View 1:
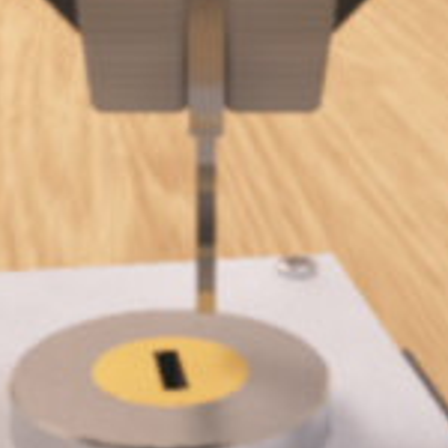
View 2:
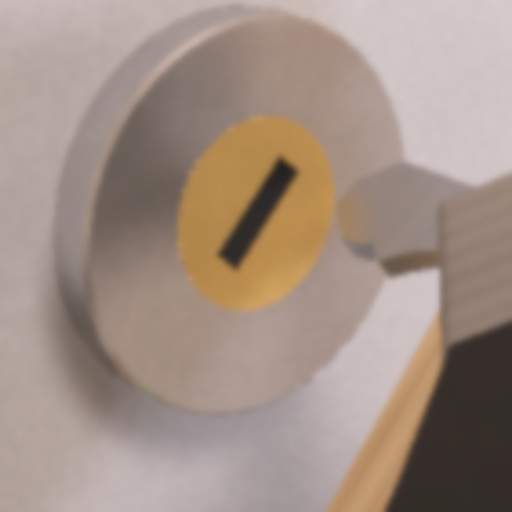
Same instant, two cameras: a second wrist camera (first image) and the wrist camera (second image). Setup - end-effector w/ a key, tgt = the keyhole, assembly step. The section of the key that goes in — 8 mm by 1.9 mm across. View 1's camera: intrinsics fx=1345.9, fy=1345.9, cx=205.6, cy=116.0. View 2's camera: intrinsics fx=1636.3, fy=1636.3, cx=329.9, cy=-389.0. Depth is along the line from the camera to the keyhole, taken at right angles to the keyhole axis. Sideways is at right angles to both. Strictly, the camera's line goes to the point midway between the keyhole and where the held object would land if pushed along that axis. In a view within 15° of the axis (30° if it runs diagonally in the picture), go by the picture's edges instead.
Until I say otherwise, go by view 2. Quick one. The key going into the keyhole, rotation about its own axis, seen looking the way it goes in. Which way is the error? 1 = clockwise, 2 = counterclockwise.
1
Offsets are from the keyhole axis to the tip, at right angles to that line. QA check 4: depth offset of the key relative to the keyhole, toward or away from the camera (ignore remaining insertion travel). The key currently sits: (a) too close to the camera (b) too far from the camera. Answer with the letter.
b
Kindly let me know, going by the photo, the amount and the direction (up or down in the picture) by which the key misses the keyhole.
Up, 3.3 mm
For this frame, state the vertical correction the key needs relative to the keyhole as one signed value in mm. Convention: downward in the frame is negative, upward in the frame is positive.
-3.3 mm
